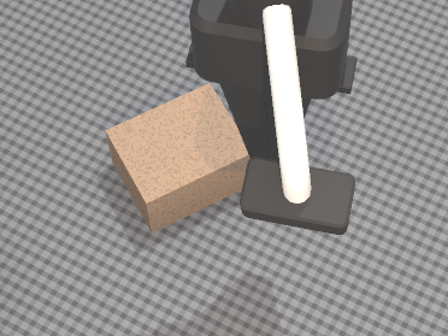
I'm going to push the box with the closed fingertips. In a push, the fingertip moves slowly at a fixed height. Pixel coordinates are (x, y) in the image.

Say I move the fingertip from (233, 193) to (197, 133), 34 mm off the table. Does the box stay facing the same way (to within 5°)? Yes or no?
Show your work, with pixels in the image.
In the image, it goes mostly up.
The center of mass is at (180, 157). Projected to the push's height, it's at (179, 148).
The push's line passes right of the center of mass.
Pushing up, right of the center of mass, turns it counterclockwise.
Answer: No
